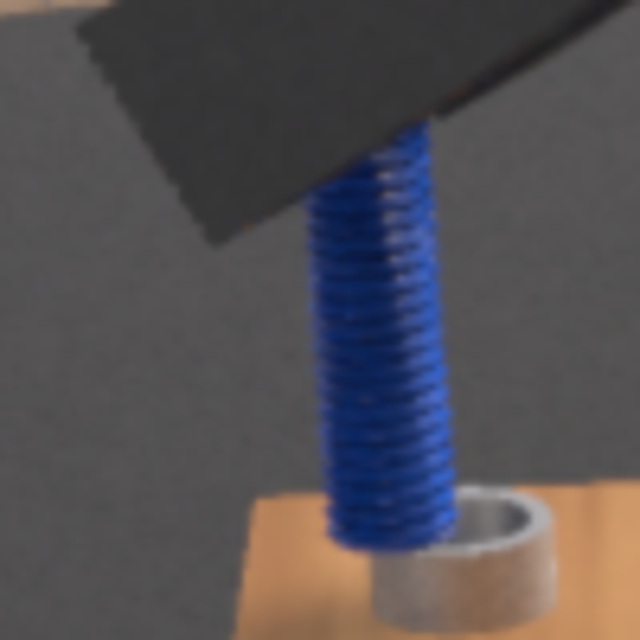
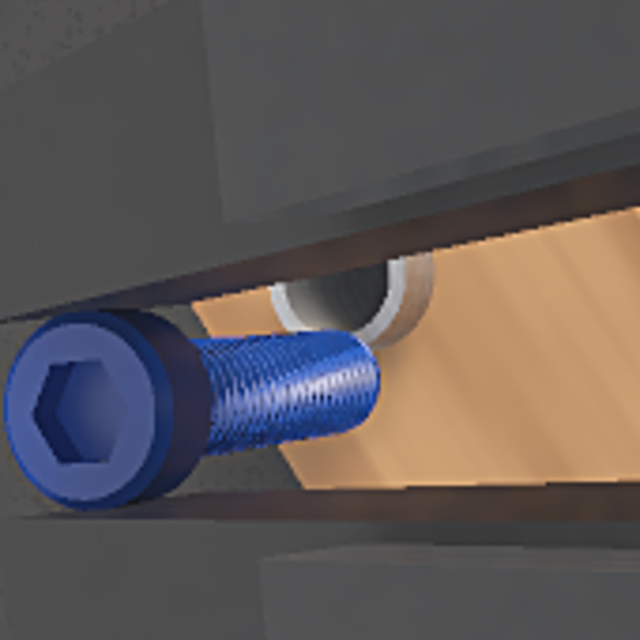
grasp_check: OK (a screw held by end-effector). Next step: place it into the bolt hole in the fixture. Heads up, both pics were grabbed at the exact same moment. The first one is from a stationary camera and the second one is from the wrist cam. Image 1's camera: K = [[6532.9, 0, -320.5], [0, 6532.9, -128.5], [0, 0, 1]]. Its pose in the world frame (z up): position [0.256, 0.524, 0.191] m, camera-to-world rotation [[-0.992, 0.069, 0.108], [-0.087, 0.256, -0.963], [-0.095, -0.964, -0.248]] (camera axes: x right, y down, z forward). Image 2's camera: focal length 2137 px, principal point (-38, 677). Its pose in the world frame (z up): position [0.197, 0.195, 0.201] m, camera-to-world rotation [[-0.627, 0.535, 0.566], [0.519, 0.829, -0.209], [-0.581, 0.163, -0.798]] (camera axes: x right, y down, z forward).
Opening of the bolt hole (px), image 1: (458, 520)
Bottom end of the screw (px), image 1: (391, 532)
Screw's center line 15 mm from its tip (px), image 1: (374, 293)
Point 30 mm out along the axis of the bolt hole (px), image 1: (425, 43)
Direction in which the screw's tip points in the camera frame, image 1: [0.09, 0.96, 0.25]
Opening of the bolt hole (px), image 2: (336, 277)
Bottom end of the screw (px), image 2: (334, 382)
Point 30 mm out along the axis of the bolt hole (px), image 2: (128, 283)
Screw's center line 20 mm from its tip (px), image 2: (202, 397)
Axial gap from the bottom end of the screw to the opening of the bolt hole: 1.9 mm
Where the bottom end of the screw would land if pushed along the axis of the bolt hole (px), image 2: (345, 380)
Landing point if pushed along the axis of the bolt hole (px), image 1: (393, 563)
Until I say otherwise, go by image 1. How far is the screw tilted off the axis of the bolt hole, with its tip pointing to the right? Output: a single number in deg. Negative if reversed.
0
